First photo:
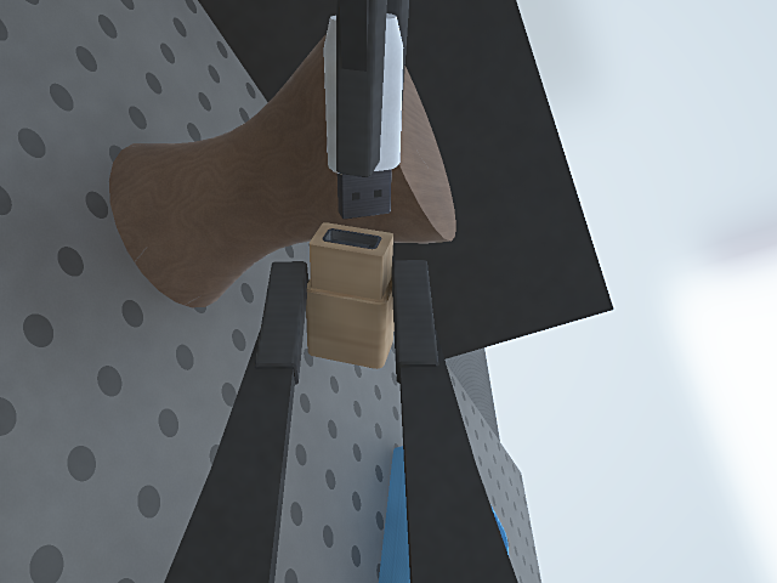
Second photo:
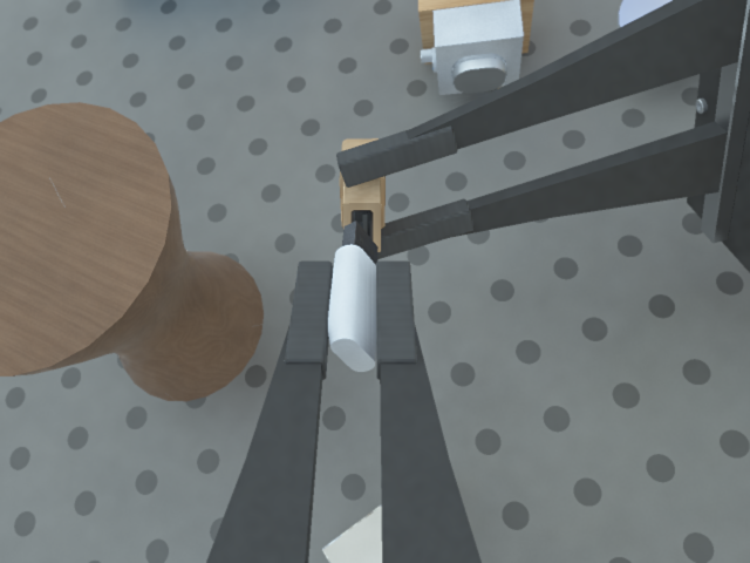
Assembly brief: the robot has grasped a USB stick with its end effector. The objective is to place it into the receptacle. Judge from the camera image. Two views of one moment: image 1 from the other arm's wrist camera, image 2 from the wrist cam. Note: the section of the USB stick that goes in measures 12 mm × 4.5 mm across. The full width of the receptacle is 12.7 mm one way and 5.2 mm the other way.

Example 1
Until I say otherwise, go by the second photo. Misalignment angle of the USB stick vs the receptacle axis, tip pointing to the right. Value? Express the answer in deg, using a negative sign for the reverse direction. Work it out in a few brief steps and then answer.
Tip at (361, 236)
30 mm back along its center line: (356, 312)
If it were straight, that would be at (359, 310)
The difference has a component of 3.5 px to the left
At about 3.9 px/mm, that's 3.5 / 3.9 = 0.9 mm
Its back end leans asin(0.9 / 30) = 2° that way, so its tip points to the right
=> 2
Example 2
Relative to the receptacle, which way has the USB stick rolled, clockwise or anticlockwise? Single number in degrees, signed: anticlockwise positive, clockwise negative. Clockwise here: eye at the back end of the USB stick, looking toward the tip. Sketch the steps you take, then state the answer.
Across its tip, its midline runs from (354, 239) to (367, 233)
Matched to the receptacle, that would run from (353, 236) to (369, 236)
So it's rolled about 32° anticlockwise
=> 32
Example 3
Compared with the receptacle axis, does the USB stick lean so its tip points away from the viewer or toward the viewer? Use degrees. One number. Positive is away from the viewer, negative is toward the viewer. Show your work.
If it were straight, the USB stick would be seen about 38° from end-on
It's seen about 41° from end-on
Its back end leans 41 - 38 = 3° away from the viewer, so its tip points toward the viewer
=> -3
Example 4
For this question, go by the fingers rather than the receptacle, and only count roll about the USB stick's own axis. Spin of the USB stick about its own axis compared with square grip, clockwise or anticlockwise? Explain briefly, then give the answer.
Across its tip, its midline runs from (354, 239) to (367, 233)
Square in the fingers, that would run from (353, 236) to (369, 236)
So it's rolled about 32° anticlockwise
=> anticlockwise
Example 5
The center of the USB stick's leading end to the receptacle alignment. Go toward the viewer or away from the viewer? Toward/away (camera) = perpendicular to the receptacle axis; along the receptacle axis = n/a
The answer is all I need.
away
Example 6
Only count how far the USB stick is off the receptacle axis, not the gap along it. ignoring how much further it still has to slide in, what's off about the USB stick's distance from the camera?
it's too close
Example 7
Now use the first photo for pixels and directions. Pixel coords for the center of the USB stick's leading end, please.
(364, 212)
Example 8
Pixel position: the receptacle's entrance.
(352, 238)
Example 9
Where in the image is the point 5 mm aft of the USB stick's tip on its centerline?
(364, 193)
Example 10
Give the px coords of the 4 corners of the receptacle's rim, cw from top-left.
(330, 229), (379, 237), (373, 248), (324, 239)
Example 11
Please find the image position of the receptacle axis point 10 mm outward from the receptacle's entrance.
(352, 202)
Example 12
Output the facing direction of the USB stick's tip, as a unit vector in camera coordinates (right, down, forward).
[-0.01, 0.84, 0.55]
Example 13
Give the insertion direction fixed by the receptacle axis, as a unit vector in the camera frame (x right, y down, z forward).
[-0.03, 0.81, 0.58]
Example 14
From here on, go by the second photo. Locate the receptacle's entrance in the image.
(362, 228)
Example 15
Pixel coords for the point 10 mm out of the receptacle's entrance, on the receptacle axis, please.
(361, 249)
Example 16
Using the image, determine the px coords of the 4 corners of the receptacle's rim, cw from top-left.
(353, 211), (370, 211), (370, 244), (354, 244)
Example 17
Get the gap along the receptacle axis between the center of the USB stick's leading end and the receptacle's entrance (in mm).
7.8 mm
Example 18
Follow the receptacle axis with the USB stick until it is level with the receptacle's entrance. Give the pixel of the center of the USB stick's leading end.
(361, 220)
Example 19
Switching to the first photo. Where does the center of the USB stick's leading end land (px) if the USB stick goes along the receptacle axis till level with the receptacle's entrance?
(363, 240)
